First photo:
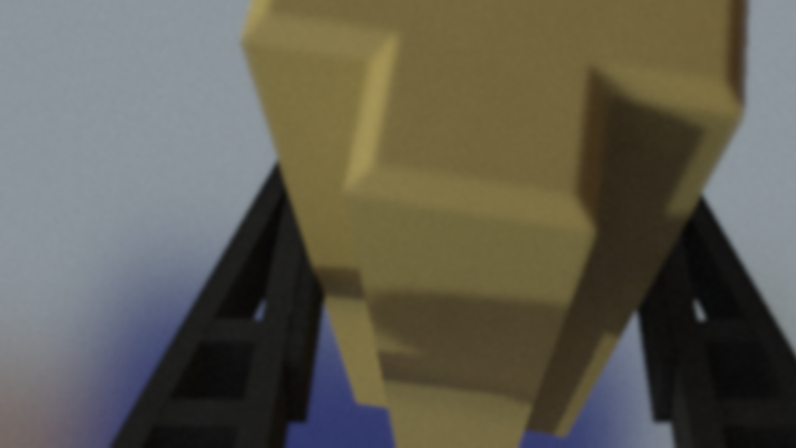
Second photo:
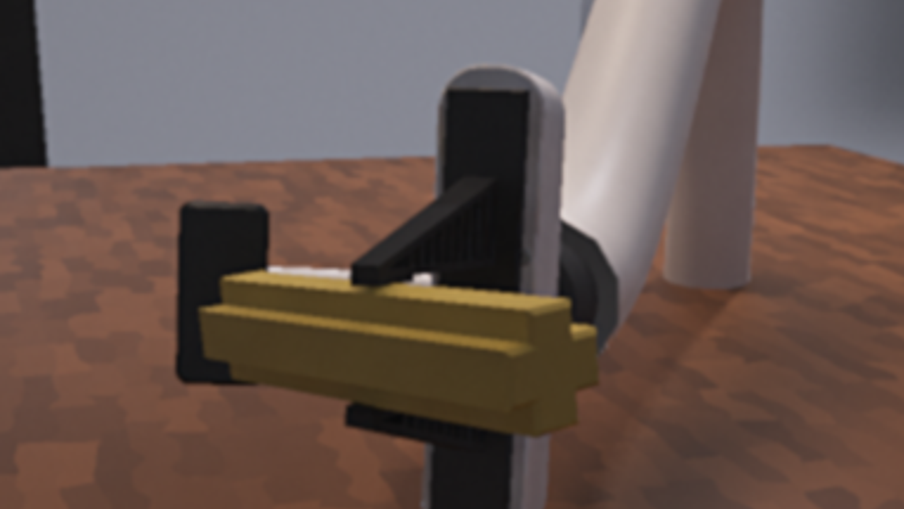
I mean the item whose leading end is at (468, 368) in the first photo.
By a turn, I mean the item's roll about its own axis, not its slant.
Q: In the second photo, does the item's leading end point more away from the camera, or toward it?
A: toward
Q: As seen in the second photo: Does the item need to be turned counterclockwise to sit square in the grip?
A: no
